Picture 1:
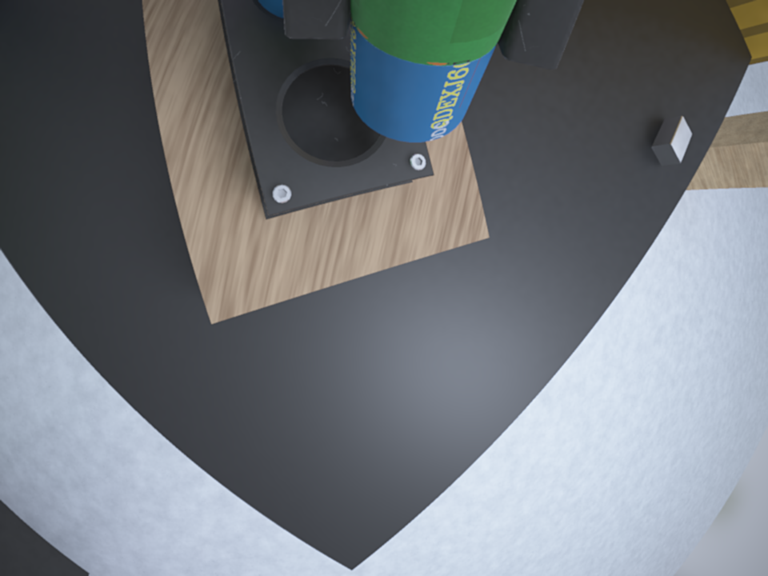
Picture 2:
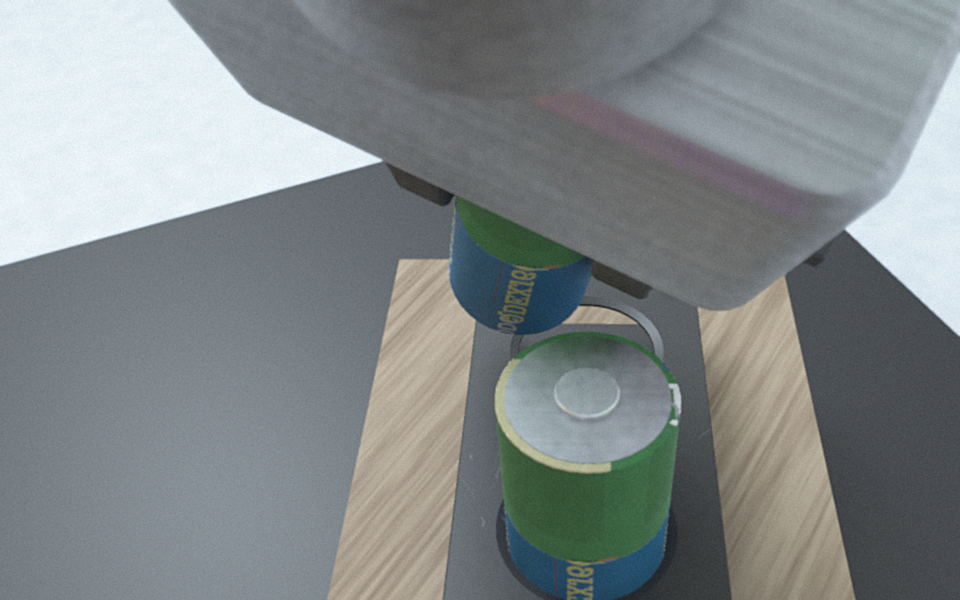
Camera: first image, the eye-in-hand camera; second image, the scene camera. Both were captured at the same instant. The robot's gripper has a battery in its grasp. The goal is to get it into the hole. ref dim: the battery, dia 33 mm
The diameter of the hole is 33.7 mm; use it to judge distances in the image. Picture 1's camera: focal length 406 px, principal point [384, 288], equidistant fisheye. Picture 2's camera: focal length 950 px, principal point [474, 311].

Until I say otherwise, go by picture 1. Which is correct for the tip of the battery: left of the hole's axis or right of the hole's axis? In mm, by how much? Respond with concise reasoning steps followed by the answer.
Tip at [409, 93], hole at [335, 110]
Gap along the axis ≈ 21.4 mm
Pushed straight in, it lands at [384, 114]
Its miss has a component of 50.1 px right
Scale that way ≈ 3.0 px/mm
Offset = 50.1 / 3.0 = 16.7 mm
=> right, 16.7 mm
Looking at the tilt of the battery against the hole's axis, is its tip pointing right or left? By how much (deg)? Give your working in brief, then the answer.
Tip at [409, 93]
30 mm back along its center line: [425, 18]
If it were straight, that would be at [462, 52]
The difference has a component of 31.5 px left
At about 4.18 px/mm, that's 31.5 / 4.18 = 7.5 mm
Its top leans asin(7.5 / 30) = 14° that way, so its tip points right
=> right, 14°
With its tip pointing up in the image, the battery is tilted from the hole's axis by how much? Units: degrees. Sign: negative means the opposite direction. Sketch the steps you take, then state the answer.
Tip at [409, 93]
30 mm back along its center line: [425, 18]
If it were straight, that would be at [462, 52]
The difference has a component of 30.8 px up in the image
At about 3.77 px/mm, that's 30.8 / 3.77 = 8.2 mm
Its top leans asin(8.2 / 30) = 16° that way, so its tip points down in the image
=> -16
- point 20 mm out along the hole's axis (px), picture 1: [350, 88]
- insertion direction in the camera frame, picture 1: [-0.33, -0.11, 0.94]
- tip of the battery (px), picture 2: [517, 272]
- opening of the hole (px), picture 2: [585, 348]
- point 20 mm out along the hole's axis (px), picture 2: [586, 289]
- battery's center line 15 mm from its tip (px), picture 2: [525, 240]
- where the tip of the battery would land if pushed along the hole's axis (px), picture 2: [521, 335]
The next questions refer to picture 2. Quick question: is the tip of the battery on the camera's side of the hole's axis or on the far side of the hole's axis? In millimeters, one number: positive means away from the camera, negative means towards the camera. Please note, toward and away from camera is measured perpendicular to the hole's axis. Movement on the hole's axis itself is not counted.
+5.1
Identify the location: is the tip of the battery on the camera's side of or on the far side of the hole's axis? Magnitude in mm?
far side, 5.1 mm
